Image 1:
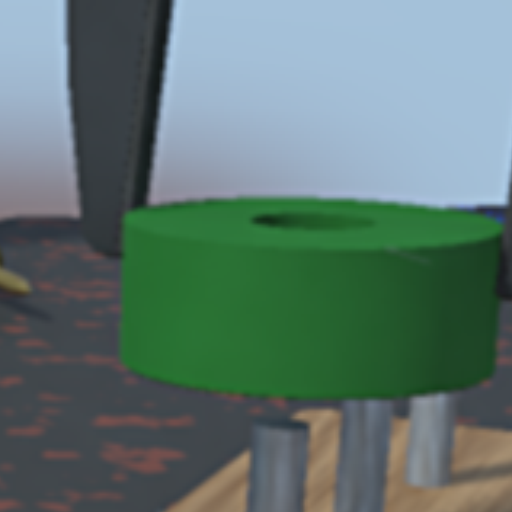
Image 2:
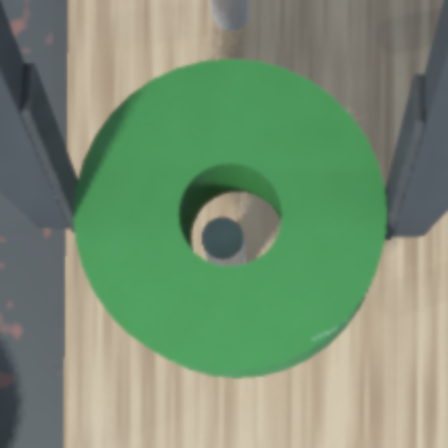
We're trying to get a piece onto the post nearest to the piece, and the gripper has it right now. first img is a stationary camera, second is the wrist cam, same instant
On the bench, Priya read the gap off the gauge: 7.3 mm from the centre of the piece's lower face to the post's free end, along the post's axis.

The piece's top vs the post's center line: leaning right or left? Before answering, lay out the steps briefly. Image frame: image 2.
Leading end at (238, 238)
10 mm back along its center line: (233, 224)
If it were straight, that would be at (236, 223)
The difference has a component of 2.8 px left
At about 7.24 px/mm, that's 2.8 / 7.24 = 0.4 mm
Its top leans asin(0.4 / 10) = 2° that way, so its leading end points right
Answer: Left

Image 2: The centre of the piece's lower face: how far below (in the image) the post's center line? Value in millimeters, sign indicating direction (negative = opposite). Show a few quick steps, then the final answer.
Leading end at (238, 238), post at (222, 238)
Gap along the axis ≈ 7.3 mm
Pushed straight on, it lands at (239, 247)
Its miss has a component of 9.2 px down in the image
Scale that way ≈ 6.44 px/mm
Offset = 9.2 / 6.44 = 1.4 mm
Answer: 1.4
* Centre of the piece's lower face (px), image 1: (306, 364)
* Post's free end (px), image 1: (281, 423)
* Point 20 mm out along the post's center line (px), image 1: (295, 247)
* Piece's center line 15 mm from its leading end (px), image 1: (312, 229)
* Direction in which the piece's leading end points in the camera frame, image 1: [-0.01, 0.96, 0.27]
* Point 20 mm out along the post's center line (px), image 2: (216, 209)
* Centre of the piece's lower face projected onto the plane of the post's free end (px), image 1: (301, 428)
